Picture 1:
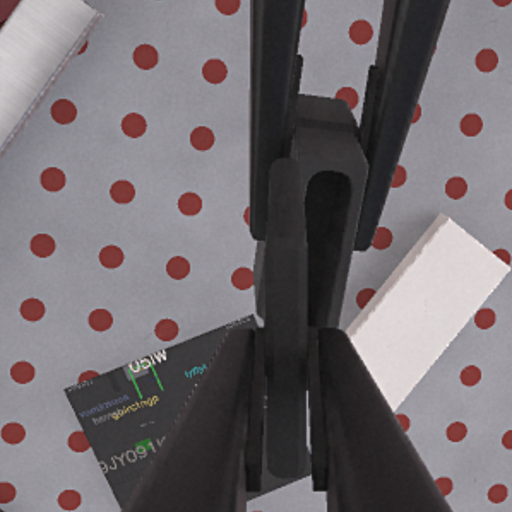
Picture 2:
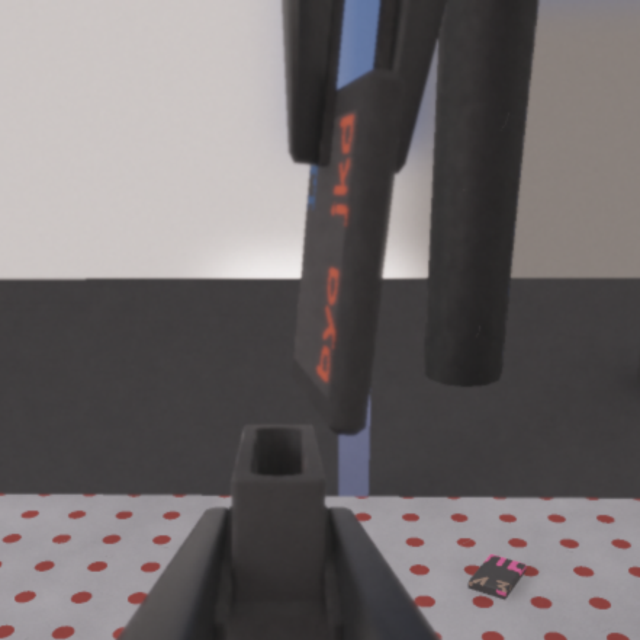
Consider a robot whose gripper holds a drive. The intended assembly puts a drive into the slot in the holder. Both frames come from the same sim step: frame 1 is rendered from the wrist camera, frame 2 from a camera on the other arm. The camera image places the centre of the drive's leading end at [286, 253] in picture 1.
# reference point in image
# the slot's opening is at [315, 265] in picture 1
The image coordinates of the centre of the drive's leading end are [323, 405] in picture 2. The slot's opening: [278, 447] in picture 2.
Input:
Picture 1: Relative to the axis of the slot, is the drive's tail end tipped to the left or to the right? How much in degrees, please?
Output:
Left, 3°
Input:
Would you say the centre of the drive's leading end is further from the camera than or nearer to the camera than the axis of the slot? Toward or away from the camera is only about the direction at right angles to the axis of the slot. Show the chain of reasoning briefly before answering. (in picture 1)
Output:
Picture 1: leading end at [286, 253], slot at [315, 265]
Picture 2: leading end at [323, 405], slot at [278, 447]
Let g be the gap along the axis, d the offset away from picture 1's camera, and s the offset to the right in picture 1
s ≈ -5.5 mm
In picture 1 it looks -3.7 mm out along the axis: 0.44 g + 0.9 d + 0.03 s = -3.7
In picture 2 it looks 7.4 mm out along the axis: 0.98 g + 0.19 d - 0.07 s = 7.4
Solving: g = 8.7 mm, d = -8.2 mm
Final answer: Nearer
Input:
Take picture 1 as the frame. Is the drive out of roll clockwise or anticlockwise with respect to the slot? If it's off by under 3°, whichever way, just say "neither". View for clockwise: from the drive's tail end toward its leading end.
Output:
Anticlockwise
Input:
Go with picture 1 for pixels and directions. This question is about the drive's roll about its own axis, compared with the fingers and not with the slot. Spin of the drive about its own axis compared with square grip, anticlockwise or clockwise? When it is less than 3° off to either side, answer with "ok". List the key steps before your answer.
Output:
Across its leading end, its midline runs from [277, 253] to [295, 253]
Square in the fingers, that would run from [277, 253] to [295, 253]
So it's rolled about 0°
Final answer: ok
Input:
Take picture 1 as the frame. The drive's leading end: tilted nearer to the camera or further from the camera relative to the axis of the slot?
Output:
Further
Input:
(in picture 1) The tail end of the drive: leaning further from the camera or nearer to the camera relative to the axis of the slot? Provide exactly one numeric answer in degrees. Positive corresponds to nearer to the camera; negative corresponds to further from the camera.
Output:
6
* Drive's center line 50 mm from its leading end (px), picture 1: [286, 362]
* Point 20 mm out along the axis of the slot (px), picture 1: [326, 310]
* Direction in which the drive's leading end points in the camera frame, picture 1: [-0.04, -0.32, 0.94]
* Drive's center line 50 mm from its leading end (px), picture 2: [354, 96]
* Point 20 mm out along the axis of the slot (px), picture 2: [278, 338]
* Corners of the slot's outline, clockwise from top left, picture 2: [256, 426], [300, 426], [308, 475], [249, 475]
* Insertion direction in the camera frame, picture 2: [-0.01, 0.98, 0.20]
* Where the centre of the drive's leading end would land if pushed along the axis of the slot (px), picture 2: [323, 454]
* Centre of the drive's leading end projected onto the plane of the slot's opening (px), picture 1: [283, 235]
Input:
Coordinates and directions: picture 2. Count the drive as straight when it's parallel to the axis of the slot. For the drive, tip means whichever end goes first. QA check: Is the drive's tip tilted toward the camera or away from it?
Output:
The tip is tilted 5° away from the camera.
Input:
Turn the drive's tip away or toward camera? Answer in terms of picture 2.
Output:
toward
